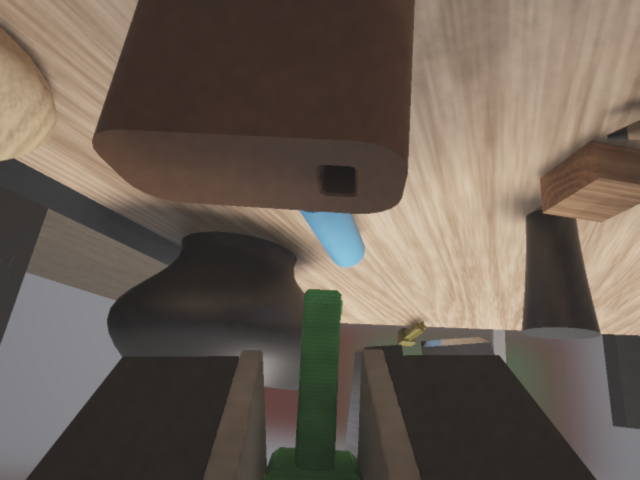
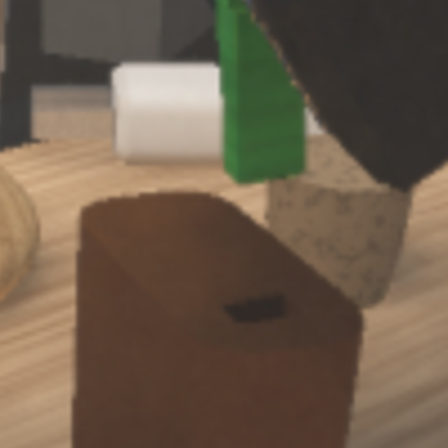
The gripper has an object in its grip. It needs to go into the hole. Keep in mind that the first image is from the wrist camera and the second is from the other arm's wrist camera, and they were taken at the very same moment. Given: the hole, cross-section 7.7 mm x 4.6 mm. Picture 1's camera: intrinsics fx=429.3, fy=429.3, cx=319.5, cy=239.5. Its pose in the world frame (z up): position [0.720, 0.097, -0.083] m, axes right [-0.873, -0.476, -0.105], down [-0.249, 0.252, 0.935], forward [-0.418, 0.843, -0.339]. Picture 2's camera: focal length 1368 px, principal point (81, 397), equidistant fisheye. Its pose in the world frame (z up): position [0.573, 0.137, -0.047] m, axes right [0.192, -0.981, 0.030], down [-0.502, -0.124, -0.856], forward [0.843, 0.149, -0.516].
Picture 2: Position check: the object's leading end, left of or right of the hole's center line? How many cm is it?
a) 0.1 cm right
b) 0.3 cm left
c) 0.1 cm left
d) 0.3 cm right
c

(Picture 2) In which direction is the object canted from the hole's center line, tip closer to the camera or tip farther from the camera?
Farther

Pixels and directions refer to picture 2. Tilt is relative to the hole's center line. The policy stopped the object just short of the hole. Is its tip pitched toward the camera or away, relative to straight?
Its tip is pitched away from the camera.

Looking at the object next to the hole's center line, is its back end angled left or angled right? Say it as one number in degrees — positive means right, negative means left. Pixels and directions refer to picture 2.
-5.5

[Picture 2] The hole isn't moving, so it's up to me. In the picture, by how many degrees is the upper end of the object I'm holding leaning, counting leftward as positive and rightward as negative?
5.5°

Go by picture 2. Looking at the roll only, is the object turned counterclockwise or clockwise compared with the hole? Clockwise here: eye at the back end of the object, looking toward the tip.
Clockwise

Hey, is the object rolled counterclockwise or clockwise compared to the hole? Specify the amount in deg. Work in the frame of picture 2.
5.3 deg clockwise
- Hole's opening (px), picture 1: (337, 182)
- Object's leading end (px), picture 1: (322, 292)
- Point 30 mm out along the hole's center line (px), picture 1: (311, 434)
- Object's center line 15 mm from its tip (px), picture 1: (316, 425)
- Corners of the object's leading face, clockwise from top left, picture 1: (308, 288), (338, 290), (335, 295), (309, 293)
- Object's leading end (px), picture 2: (265, 173)
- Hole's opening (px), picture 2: (263, 307)
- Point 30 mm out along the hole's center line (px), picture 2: (291, 18)
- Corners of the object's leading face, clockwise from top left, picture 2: (227, 173), (288, 160), (303, 174), (240, 187)
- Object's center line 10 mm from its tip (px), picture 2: (263, 78)
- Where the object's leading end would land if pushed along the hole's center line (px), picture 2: (252, 306)
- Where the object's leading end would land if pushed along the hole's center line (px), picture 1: (334, 185)

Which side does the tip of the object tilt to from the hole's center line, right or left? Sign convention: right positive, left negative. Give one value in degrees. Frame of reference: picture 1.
-3.1

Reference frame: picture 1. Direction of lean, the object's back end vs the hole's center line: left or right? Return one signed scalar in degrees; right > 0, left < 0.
3.1

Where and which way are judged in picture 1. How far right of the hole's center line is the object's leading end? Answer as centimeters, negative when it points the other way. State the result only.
0.0
